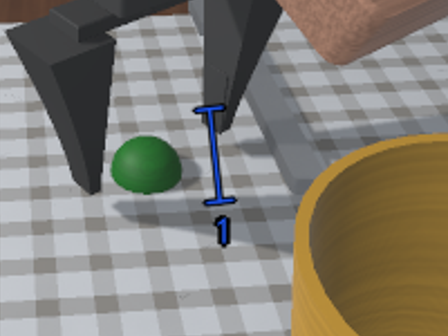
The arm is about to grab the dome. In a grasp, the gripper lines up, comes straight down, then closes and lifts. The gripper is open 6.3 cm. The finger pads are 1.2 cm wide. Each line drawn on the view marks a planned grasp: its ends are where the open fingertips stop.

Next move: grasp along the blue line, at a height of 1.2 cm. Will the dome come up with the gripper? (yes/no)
no
